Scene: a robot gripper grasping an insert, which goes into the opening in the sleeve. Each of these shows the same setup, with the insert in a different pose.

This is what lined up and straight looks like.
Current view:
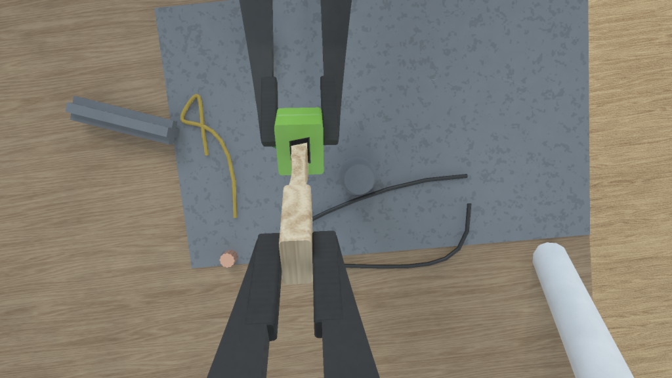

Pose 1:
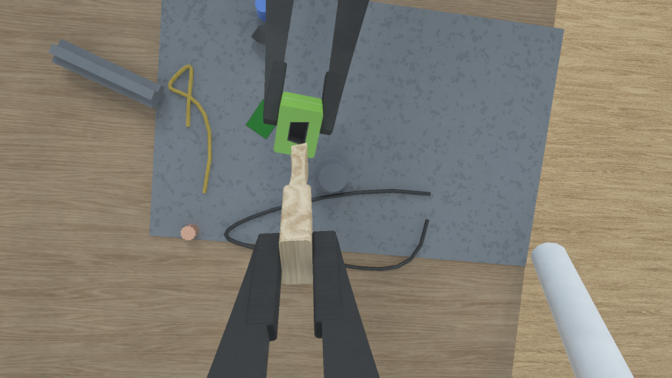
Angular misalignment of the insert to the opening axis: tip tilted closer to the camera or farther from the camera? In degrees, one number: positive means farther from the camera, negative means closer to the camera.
0
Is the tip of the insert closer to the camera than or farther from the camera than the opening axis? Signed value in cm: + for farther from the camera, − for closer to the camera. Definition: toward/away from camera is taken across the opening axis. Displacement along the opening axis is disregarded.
-0.08

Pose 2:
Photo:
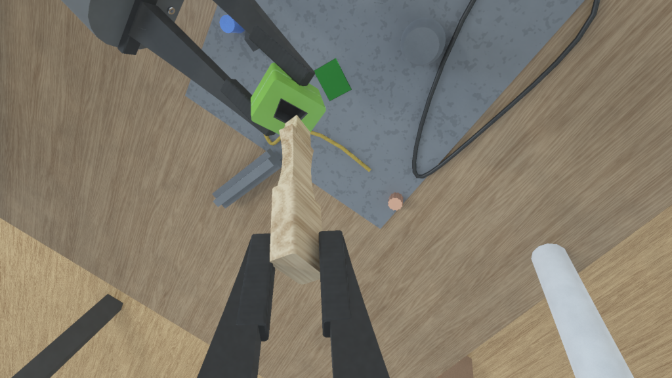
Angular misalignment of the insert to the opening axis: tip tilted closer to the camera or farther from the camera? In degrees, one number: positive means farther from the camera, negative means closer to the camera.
-9
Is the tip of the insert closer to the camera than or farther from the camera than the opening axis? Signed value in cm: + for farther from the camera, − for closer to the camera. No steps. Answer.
0.37

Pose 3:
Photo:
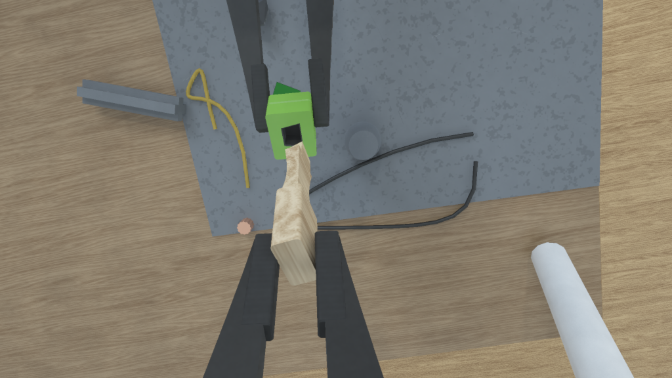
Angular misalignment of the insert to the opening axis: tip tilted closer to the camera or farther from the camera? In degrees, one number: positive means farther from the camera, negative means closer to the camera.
7
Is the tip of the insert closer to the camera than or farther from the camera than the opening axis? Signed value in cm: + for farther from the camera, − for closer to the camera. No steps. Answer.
-0.09

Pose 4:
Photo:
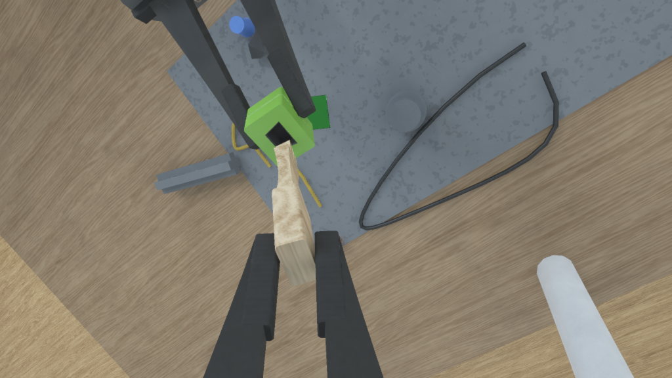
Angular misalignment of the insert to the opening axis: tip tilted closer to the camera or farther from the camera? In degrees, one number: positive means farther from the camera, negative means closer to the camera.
3
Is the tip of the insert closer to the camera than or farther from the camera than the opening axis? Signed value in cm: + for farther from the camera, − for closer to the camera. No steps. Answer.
0.47

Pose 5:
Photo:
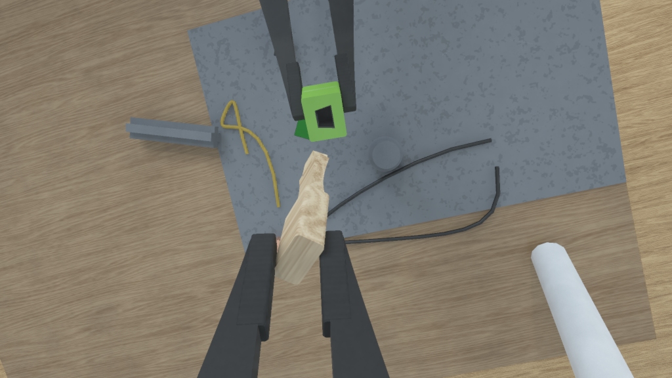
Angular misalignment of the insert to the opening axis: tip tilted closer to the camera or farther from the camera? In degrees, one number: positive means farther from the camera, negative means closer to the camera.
3
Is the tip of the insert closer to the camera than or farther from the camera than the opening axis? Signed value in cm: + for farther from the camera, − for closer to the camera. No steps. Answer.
0.40

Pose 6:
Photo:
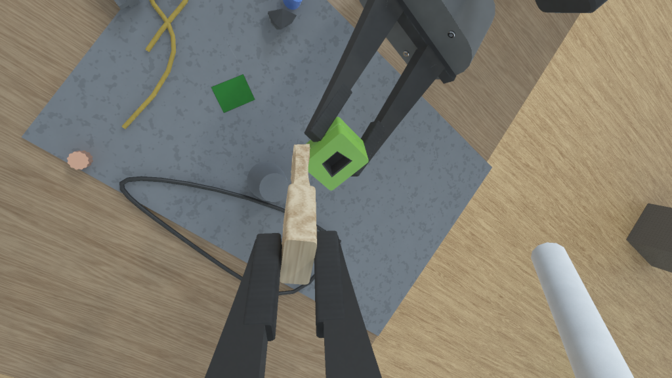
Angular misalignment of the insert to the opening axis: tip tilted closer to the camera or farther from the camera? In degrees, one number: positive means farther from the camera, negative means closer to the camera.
0
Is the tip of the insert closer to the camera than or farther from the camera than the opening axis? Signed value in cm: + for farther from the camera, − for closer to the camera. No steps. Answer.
-1.23
